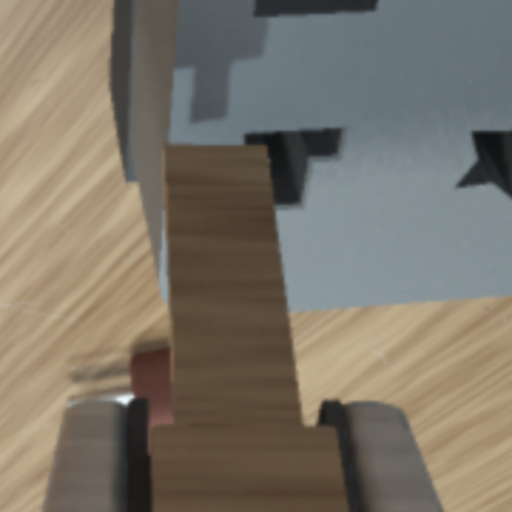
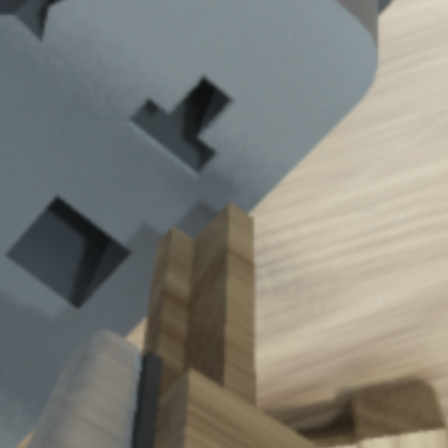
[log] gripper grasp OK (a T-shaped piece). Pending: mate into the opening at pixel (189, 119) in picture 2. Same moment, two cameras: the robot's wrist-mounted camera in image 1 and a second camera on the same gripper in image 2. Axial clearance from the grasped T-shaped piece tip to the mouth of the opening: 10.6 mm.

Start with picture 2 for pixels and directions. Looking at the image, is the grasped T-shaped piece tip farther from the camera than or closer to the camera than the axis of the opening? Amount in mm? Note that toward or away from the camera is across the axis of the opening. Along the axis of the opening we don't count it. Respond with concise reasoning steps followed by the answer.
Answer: Picture 2: tip at [215, 237], opening at [189, 119]
Picture 1: tip at [211, 182], opening at [289, 171]
Let g be the gap along the axis, d the offset away from picture 2's camera, and s the offset to the right in picture 2
s ≈ 9.9 mm
In picture 2 it looks 15.5 mm out along the axis: 0.43 g + 0.9 d - 0.06 s = 15.5
In picture 1 it looks -2.0 mm out along the axis: 0.68 g - 0.73 d + 0.01 s = -2.0
Solving: g = 10.6 mm, d = 12.8 mm
Answer: 12.8 mm farther
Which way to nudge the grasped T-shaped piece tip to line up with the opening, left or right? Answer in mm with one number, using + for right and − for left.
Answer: -9.9
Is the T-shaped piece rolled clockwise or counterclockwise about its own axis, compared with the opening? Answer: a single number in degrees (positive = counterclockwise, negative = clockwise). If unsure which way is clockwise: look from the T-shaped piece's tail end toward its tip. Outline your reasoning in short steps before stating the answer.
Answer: Across its tip, its midline runs from [182, 215] to [248, 259]
Matched to the opening, that would run from [182, 215] to [247, 259]
So it's rolled about 1° counterclockwise
Answer: +1
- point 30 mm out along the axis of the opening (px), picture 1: [342, 324]
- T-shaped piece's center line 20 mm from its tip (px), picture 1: [221, 295]
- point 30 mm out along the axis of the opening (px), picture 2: [152, 209]
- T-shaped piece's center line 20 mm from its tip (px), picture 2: [211, 317]
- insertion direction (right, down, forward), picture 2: [0.11, -0.41, 0.91]
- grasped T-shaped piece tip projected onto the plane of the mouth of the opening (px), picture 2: [224, 205]
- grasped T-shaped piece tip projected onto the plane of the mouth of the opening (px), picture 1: [197, 132]
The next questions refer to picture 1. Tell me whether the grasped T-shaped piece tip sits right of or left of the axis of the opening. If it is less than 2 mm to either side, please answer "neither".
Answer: left
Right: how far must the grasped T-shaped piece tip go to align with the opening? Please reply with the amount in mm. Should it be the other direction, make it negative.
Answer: +10.5
